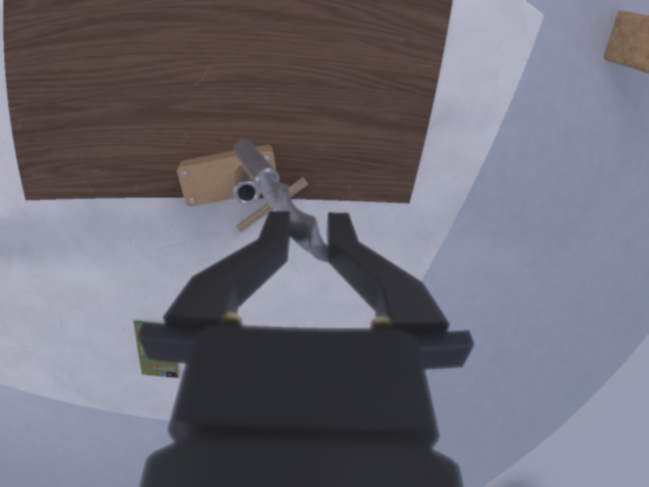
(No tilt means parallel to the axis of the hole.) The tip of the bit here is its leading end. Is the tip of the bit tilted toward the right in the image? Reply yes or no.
no
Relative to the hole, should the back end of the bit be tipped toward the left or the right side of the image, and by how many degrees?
Toward the left side, 14 degrees
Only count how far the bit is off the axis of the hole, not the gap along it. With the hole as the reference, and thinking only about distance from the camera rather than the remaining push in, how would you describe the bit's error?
Closer to the camera than the target
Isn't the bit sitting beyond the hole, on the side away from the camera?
No
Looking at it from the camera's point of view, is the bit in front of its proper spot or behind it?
front
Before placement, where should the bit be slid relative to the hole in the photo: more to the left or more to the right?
It should be slid more to the right.
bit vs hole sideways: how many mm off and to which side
2 mm, left
